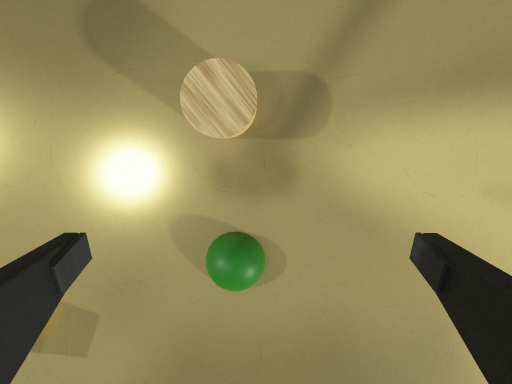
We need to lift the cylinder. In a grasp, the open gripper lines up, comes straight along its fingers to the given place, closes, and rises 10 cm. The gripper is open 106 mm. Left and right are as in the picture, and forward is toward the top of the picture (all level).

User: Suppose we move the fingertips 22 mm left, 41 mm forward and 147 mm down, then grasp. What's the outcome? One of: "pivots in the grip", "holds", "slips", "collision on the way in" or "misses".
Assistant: slips

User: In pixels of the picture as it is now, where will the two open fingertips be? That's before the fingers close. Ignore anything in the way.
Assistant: [154, 132] and [293, 133]

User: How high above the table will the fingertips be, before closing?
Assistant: 23 mm
